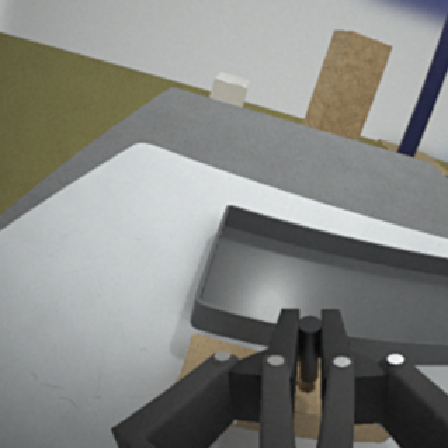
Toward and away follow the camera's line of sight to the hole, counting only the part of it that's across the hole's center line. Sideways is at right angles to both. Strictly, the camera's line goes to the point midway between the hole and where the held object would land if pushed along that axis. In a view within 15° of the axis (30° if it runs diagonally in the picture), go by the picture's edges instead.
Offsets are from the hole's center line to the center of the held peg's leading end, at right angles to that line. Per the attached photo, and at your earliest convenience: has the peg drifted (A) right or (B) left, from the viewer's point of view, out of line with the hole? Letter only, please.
B
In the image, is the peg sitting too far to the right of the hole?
No
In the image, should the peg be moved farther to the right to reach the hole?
Yes
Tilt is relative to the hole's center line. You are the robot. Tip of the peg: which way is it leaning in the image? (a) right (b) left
a
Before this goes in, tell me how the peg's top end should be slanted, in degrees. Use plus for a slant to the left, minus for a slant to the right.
-15°
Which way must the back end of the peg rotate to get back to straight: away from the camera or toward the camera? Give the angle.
Away from the camera, 11°
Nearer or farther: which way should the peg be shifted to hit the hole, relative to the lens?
Farther
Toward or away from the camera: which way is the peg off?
Toward the camera
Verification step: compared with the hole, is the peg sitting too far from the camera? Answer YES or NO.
NO
